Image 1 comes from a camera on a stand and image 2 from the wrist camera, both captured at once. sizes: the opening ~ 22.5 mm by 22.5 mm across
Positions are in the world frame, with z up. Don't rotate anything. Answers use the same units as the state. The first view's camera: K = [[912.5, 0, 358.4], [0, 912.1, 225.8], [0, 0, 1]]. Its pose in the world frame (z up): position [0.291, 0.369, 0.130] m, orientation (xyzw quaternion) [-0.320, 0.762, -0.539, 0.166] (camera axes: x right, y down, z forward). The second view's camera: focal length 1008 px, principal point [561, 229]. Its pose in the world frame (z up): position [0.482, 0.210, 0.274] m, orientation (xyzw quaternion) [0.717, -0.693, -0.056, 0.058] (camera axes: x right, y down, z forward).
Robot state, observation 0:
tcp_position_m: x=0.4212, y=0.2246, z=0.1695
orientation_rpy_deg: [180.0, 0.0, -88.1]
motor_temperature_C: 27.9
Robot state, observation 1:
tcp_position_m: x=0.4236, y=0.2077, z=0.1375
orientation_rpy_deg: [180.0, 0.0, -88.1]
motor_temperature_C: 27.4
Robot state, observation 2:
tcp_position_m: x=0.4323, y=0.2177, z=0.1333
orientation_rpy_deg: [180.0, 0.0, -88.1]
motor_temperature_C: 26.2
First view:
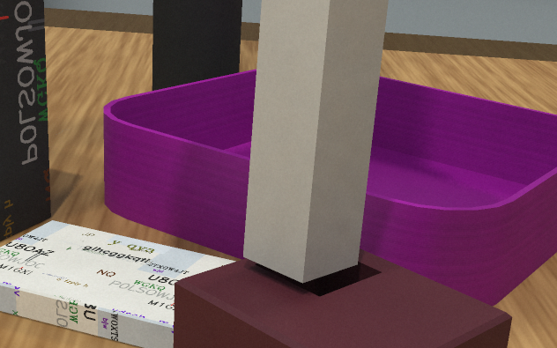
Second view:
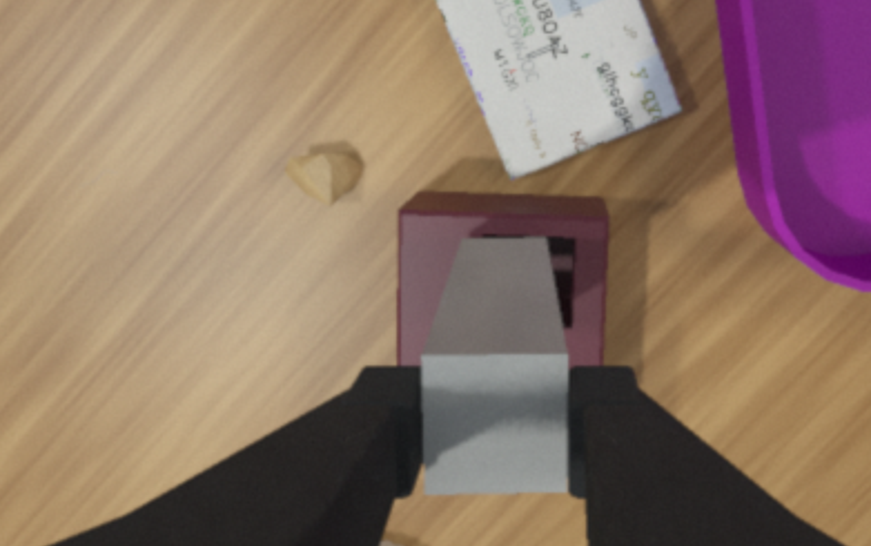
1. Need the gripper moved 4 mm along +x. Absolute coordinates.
x=0.4363, y=0.2177, z=0.1333
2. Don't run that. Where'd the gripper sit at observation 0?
x=0.4212, y=0.2246, z=0.1695
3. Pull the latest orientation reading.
[180.0, 0.0, -88.1]
